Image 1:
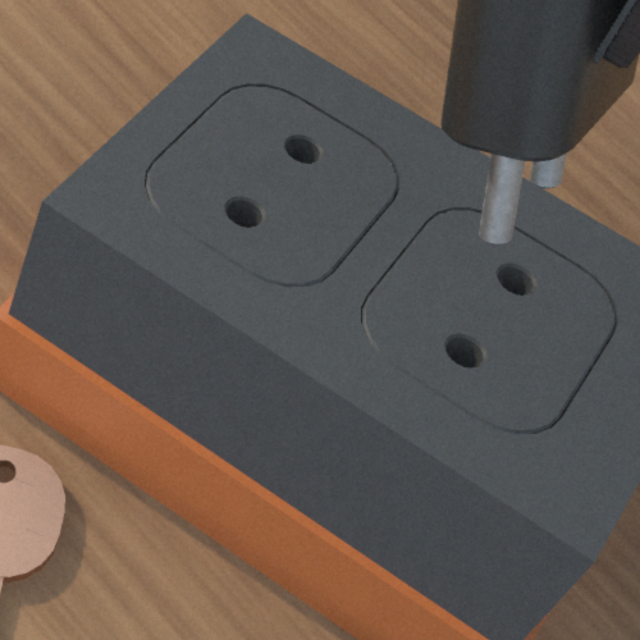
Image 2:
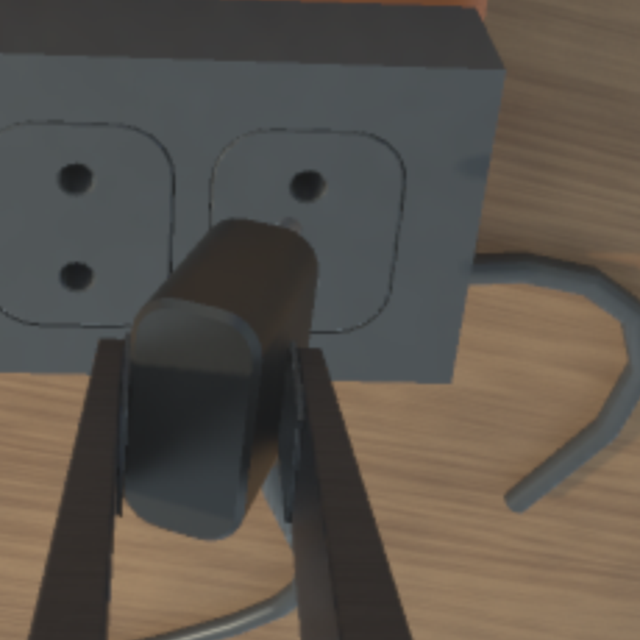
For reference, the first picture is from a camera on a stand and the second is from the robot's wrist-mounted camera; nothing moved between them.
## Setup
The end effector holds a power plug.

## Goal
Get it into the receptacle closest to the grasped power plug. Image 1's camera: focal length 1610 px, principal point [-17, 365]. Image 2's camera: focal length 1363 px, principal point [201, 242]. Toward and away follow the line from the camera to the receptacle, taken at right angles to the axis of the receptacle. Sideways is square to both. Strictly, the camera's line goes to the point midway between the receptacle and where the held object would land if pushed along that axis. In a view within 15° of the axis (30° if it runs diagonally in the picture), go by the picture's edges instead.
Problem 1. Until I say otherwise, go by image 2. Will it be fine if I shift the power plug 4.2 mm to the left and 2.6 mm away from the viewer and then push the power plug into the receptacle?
No. That move goes the wrong way. Swing the power plug's tail end 18° to the right and 11° away from the viewer, pivoting on its tip. Shift the power plug 4.2 mm to the right and 2.6 mm away from the viewer. Then push it straight in.
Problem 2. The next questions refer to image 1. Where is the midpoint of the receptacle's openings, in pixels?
[491, 314]
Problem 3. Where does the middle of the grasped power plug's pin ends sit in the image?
[520, 210]
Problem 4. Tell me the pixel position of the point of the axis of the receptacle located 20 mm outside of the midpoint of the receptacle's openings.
[553, 222]
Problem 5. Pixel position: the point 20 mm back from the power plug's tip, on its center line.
[543, 78]
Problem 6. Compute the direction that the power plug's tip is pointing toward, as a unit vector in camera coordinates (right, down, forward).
[0.04, 0.83, 0.56]
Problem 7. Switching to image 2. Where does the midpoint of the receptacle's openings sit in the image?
[303, 236]
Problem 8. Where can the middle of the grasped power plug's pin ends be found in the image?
[283, 284]
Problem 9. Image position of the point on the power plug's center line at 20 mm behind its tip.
[245, 340]
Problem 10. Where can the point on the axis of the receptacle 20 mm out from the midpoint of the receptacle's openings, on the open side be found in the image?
[313, 303]
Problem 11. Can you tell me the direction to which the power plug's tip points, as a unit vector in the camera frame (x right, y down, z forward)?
[0.33, -0.38, 0.87]
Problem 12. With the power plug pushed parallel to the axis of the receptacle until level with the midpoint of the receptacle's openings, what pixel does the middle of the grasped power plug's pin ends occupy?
[276, 226]
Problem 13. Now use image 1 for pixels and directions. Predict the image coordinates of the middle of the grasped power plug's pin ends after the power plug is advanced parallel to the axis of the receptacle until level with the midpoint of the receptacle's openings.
[469, 290]
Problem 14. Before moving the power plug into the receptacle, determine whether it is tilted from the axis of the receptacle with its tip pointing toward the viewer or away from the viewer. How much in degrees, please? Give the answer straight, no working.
8° toward
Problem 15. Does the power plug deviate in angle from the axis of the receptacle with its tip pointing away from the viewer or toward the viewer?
toward
